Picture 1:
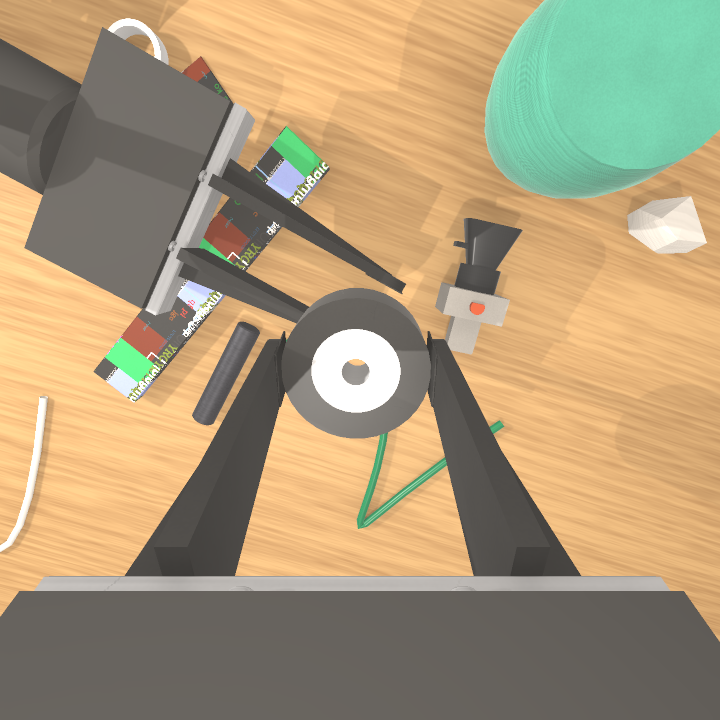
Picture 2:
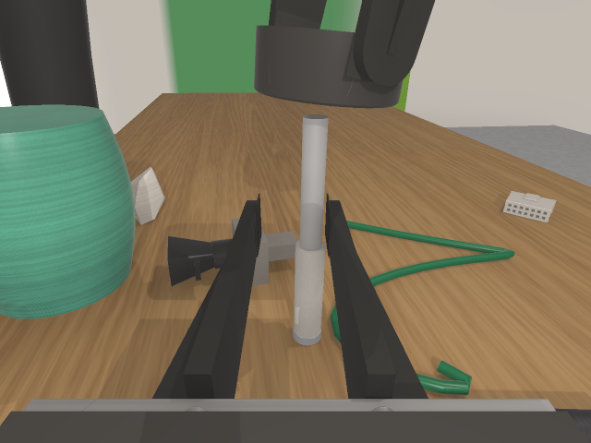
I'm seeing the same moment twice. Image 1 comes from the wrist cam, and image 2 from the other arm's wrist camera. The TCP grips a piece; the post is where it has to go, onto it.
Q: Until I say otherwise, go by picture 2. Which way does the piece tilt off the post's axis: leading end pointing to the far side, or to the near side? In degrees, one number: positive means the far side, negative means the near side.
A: -1
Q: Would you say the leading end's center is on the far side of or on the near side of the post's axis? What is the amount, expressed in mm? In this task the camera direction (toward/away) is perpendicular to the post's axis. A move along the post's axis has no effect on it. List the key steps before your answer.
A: Picture 2: leading end at x=325, y=95, post at x=315, y=116
Picture 1: leading end at x=357, y=353, post at x=357, y=339
Let g be the gap along the axis, d the offset away from picture 2's camera, and s the offset to the right in picture 2
s ≈ 3.3 mm
In picture 2 it looks 7.3 mm out along the axis: 0.98 g + 0.18 d = 7.3
In picture 1 it looks 0.2 mm across the axis (right is positive): 0.86 d - 0.51 s = 0.2
Solving: g = 7.0 mm, d = 2.2 mm
Answer: Far side, 2.2 mm
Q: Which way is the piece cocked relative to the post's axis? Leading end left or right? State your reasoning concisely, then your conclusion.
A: Leading end at x=325, y=95
10 mm back along its center line: x=329, y=65
If it were straight, that would be at x=327, y=65
The difference has a component of 2.0 px right
At about 2.91 px/mm, that's 2.0 / 2.91 = 0.7 mm
Its rear end leans asin(0.7 / 10) = 4° that way, so its leading end points left
Answer: Left
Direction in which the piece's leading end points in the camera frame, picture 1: [0.03, -0.32, 0.95]
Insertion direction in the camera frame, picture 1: [0.00, -0.26, 0.97]
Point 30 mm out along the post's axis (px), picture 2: x=319, y=22
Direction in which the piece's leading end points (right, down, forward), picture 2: [-0.09, 0.90, 0.42]
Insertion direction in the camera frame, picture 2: [-0.02, 0.90, 0.43]
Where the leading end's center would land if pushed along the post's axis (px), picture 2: x=324, y=115
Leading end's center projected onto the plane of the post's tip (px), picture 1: x=357, y=349
